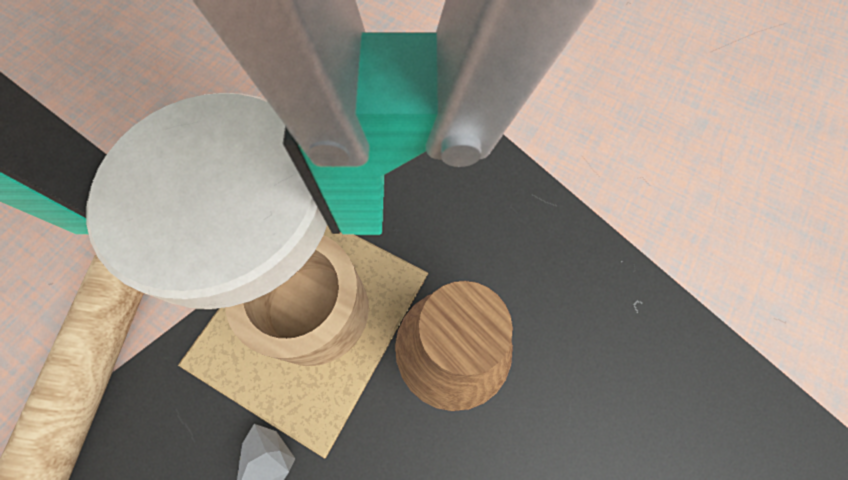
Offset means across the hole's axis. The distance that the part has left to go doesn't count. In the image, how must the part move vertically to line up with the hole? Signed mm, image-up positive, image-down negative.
-2.8 mm
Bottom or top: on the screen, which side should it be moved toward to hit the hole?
bottom
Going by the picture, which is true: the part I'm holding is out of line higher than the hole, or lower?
higher
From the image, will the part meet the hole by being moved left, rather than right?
Yes
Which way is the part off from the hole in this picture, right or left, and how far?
Right, 3.5 mm
